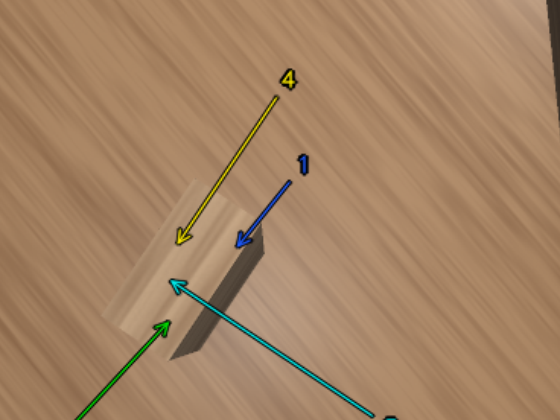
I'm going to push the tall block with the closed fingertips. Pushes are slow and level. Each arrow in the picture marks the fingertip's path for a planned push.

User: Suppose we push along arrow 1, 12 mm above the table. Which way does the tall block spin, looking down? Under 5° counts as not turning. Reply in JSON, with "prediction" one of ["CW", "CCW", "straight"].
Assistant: {"prediction": "straight"}
